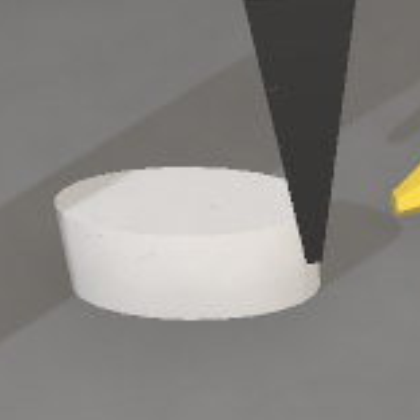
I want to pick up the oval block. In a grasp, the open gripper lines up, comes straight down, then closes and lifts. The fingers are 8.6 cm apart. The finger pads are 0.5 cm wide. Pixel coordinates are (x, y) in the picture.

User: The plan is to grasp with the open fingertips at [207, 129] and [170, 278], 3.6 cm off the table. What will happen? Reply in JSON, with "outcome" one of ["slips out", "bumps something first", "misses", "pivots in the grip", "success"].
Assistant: {"outcome": "success"}
